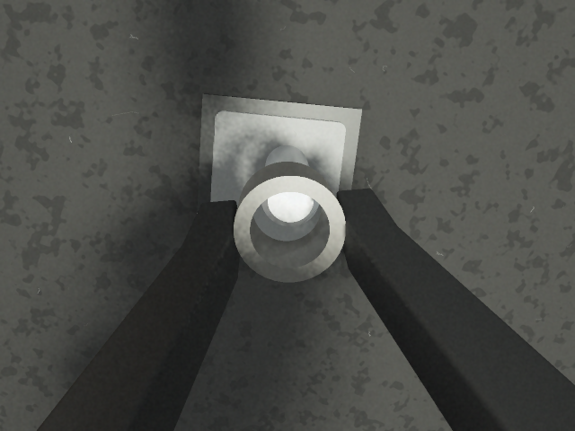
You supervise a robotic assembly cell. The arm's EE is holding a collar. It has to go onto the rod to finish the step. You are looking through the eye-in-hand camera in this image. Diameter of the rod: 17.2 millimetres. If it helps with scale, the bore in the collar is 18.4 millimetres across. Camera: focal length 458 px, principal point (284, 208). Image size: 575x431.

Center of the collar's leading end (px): (286, 208)
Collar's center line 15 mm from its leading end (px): (289, 226)
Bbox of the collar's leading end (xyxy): [238, 161, 334, 253]
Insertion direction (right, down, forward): [-0.02, -0.27, 0.96]
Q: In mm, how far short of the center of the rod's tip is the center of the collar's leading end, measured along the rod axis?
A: Can't tell exactly from nearly end-on: probably 0 to 14 mm. A side view would help.
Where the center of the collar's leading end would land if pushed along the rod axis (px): (286, 200)
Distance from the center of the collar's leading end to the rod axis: 1.3 mm
